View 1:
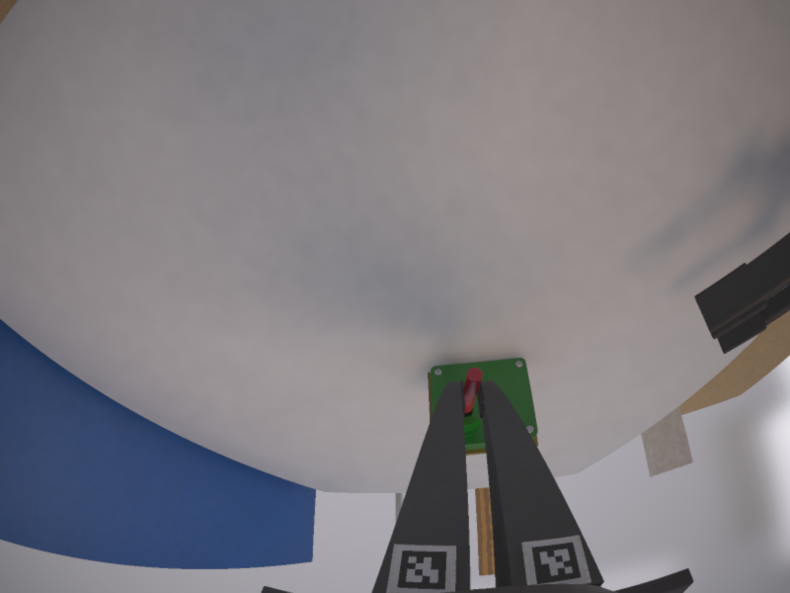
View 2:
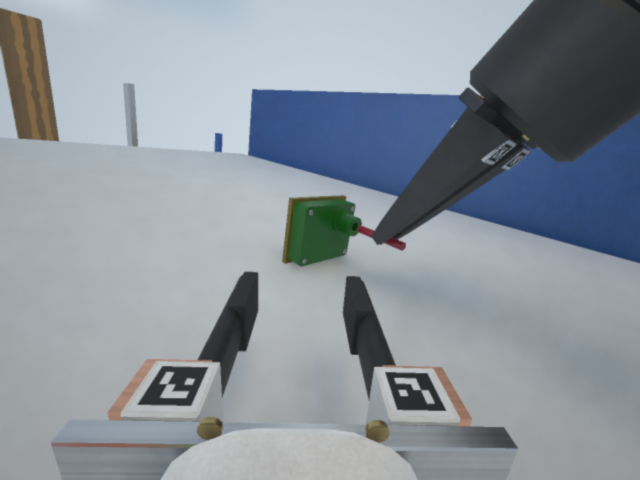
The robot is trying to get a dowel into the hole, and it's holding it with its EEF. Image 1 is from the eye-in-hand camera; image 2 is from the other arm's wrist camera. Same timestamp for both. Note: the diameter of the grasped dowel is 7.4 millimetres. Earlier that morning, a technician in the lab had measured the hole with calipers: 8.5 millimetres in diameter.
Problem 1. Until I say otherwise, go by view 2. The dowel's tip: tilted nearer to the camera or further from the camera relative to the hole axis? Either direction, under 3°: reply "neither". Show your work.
If it were straight, the dowel would be seen about 56° from end-on
It's seen about 52° from end-on
Its rear end leans 56 - 52 = 4° nearer to the camera, so its tip points further from the camera
Answer: Further
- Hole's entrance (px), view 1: (465, 409)
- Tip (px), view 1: (466, 406)
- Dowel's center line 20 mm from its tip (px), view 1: (469, 395)
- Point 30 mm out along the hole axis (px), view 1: (467, 391)
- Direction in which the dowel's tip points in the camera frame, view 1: [0.10, 0.58, 0.81]
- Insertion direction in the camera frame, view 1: [0.15, 0.60, 0.79]
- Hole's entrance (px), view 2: (355, 227)
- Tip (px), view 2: (360, 229)
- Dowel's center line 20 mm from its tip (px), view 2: (376, 235)
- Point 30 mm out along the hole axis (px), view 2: (381, 237)
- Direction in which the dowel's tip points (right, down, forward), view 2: [-0.64, -0.33, 0.69]
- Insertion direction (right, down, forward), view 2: [-0.68, -0.34, 0.65]
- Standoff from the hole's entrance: 6.0 mm
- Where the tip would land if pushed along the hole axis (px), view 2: (355, 227)
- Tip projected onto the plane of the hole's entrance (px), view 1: (465, 410)
